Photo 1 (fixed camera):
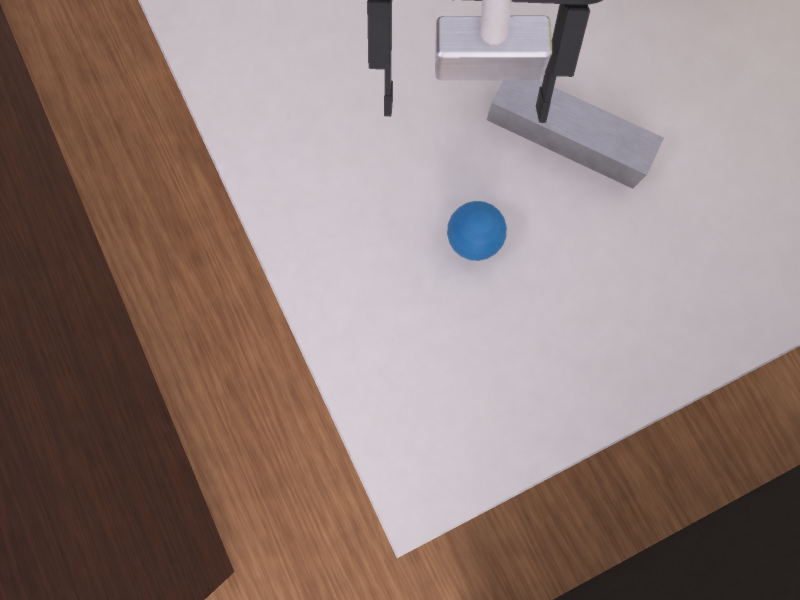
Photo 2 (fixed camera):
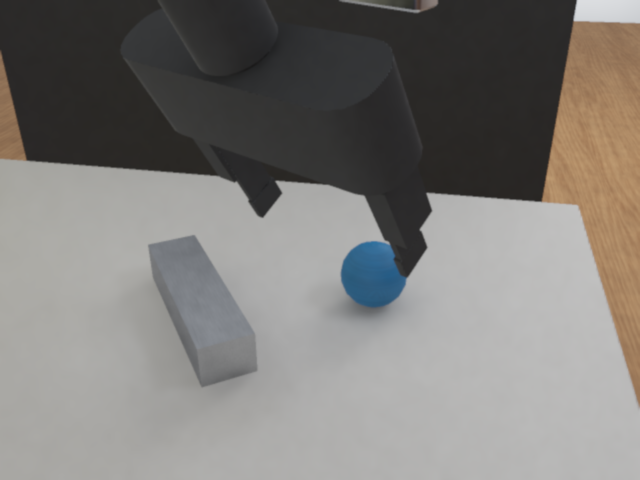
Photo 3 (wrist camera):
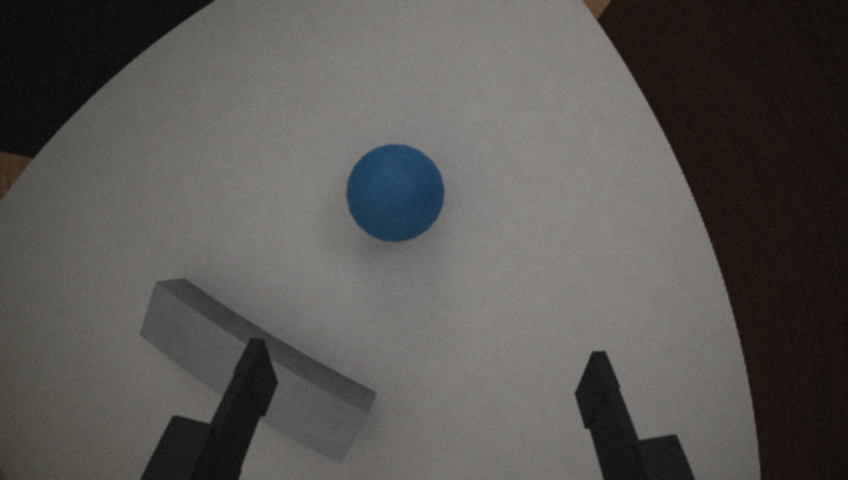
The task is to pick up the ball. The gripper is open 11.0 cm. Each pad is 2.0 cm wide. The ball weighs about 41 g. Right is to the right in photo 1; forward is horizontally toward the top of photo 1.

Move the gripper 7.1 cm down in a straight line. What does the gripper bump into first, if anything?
Nothing
